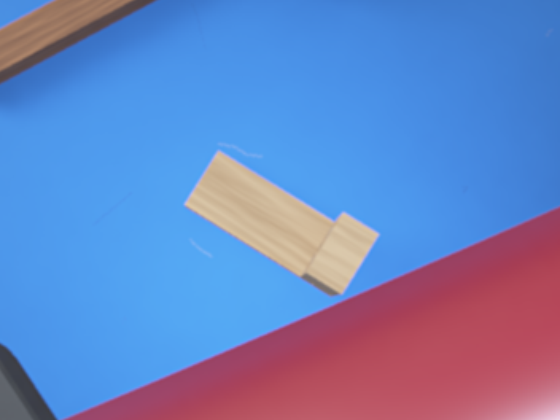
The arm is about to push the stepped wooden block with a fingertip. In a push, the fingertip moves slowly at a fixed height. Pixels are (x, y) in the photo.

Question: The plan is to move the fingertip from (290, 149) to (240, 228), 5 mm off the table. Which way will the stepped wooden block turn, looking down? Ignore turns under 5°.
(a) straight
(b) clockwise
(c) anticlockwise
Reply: c
